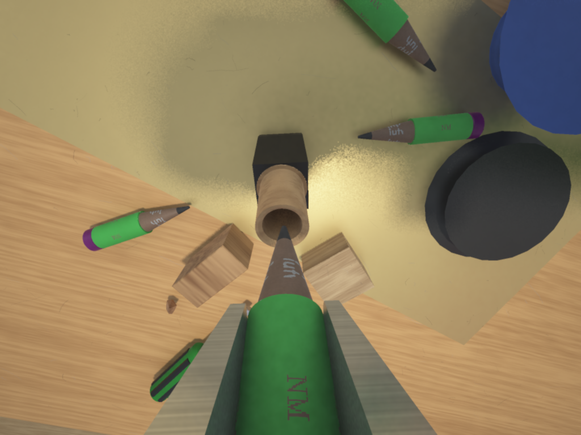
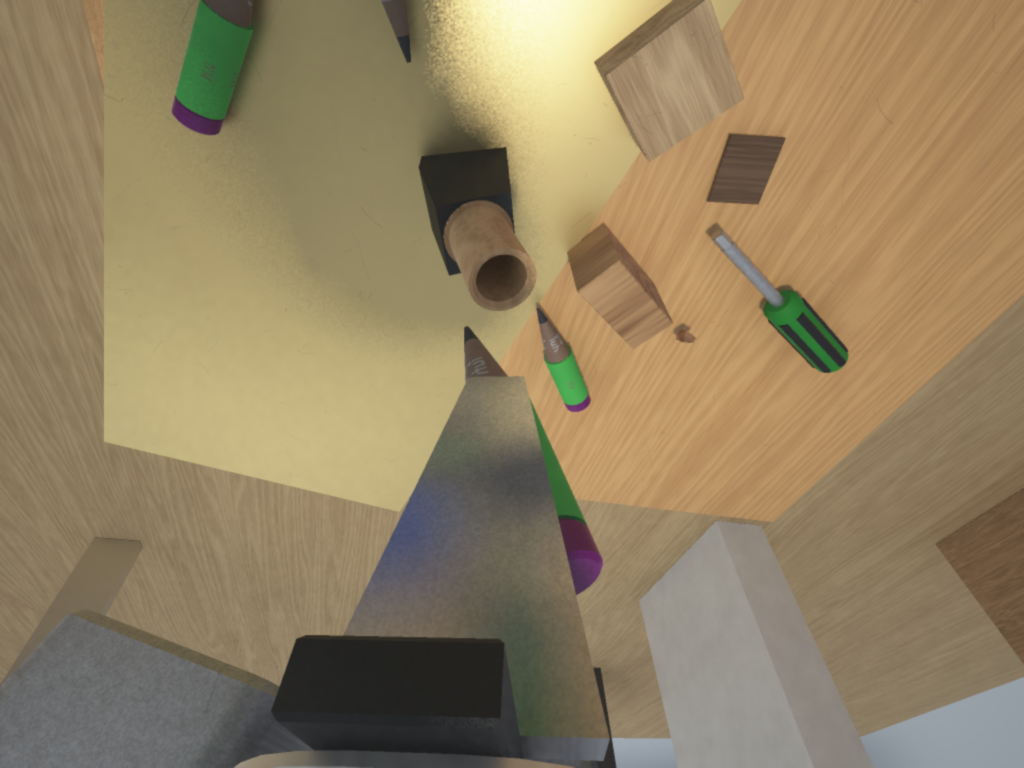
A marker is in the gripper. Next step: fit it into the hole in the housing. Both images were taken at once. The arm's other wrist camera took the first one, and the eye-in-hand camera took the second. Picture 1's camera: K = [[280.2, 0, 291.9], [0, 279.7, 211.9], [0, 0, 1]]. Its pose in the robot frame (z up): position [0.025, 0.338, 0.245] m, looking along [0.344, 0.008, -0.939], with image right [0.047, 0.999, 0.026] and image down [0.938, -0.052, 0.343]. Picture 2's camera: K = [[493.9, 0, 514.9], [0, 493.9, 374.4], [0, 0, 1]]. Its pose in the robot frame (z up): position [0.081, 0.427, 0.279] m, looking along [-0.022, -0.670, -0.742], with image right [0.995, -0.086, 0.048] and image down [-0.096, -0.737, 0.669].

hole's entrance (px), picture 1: (282, 227)
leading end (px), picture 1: (284, 227)
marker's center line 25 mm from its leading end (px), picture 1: (284, 280)
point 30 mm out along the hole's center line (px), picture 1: (282, 274)
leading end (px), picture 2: (466, 328)
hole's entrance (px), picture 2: (502, 281)
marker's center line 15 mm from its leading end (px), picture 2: (477, 357)
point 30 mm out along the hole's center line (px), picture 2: (527, 327)
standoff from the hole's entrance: 25.1 mm
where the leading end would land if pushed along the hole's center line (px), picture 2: (452, 288)
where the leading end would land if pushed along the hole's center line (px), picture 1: (283, 193)
